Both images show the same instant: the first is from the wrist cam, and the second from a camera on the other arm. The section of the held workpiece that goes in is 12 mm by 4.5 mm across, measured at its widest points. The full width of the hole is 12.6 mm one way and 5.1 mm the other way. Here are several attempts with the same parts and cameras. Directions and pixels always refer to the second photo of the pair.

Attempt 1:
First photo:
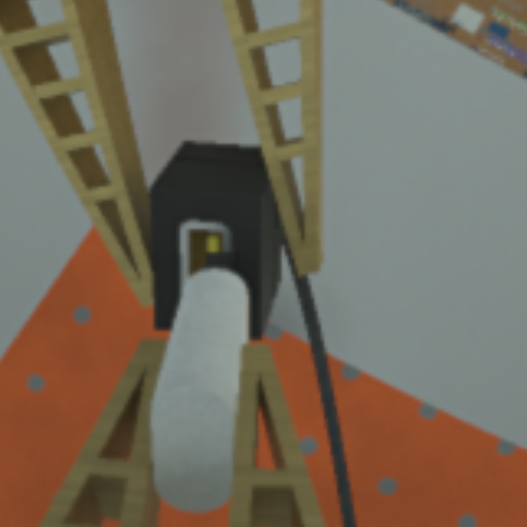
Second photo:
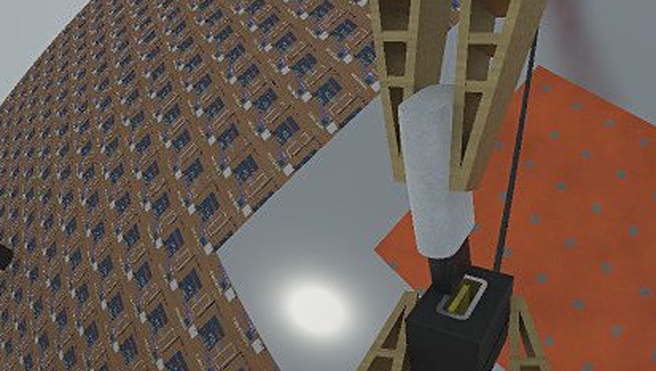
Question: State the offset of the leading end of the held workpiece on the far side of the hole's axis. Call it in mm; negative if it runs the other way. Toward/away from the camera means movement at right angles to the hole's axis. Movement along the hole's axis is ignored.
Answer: +2.9
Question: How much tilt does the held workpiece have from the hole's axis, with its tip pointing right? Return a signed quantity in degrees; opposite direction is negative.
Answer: +7
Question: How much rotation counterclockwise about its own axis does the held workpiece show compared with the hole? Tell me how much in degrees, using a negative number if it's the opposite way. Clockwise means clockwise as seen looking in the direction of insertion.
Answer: 0
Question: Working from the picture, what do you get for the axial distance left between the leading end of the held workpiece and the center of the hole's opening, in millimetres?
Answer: 2.8 mm

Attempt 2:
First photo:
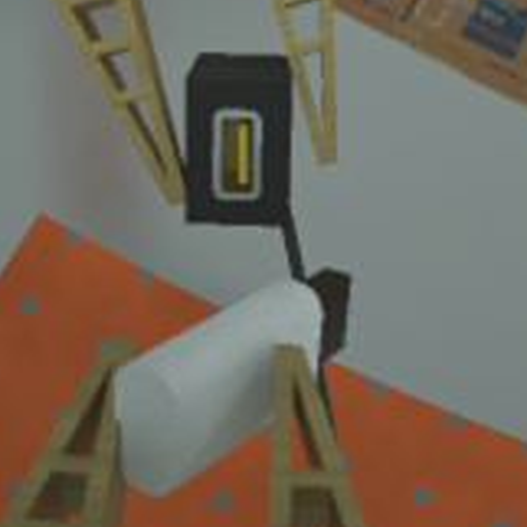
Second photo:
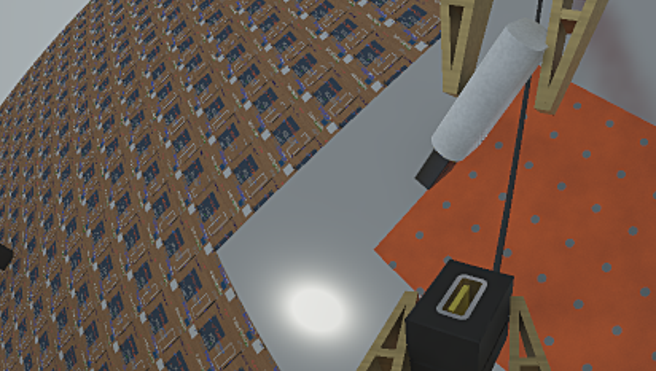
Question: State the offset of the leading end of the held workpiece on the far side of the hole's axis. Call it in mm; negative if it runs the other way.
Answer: +21.5
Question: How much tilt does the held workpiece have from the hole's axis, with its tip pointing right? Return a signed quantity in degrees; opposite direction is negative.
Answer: -26
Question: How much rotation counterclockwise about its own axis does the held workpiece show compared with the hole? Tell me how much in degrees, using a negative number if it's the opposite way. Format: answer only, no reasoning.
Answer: -3
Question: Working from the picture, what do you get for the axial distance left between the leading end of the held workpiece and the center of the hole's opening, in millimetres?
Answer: 20.0 mm
